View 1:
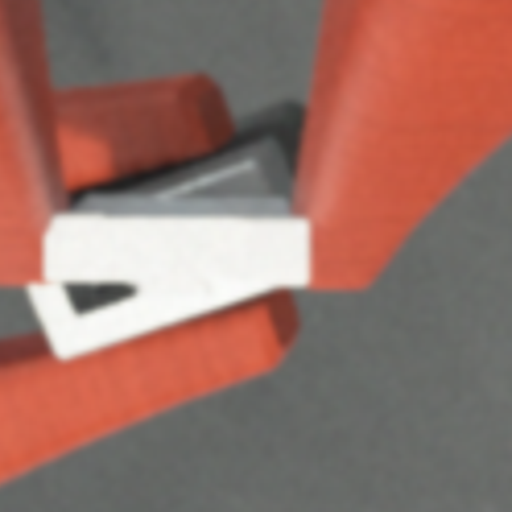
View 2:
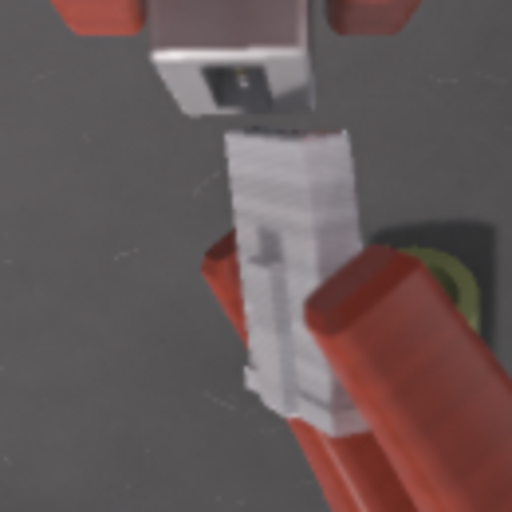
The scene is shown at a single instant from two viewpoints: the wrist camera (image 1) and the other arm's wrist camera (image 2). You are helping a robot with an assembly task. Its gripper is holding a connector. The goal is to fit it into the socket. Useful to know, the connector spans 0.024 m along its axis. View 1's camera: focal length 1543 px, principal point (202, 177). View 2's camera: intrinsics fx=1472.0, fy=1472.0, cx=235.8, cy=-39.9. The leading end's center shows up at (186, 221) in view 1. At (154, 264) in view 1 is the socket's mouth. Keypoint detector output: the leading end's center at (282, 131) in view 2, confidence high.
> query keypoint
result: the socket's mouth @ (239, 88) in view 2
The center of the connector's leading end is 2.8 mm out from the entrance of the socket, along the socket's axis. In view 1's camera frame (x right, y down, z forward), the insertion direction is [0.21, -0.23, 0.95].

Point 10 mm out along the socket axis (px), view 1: (127, 296)
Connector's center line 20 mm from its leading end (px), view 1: (177, 245)
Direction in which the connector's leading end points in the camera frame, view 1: [0.03, -0.07, 1.00]
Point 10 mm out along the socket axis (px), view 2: (240, 208)
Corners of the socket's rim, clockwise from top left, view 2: (197, 66), (264, 64), (275, 107), (217, 109)
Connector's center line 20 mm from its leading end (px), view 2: (309, 362)
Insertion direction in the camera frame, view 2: [-0.01, -0.96, 0.27]
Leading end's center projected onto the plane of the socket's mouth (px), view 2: (282, 99)
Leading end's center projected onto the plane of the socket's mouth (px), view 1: (193, 213)

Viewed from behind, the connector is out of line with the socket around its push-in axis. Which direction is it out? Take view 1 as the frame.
Clockwise

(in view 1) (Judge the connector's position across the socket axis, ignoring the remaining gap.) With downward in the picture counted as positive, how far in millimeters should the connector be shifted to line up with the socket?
+5 mm

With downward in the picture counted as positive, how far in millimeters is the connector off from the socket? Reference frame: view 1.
-5 mm

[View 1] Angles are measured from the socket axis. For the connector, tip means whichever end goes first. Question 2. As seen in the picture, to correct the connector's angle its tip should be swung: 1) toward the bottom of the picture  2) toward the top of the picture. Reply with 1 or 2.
2

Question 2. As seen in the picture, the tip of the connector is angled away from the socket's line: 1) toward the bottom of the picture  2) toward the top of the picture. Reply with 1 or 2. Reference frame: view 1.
1

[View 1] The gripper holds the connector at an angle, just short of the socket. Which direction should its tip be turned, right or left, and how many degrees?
Right, 10 degrees

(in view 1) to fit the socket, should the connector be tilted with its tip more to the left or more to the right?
right
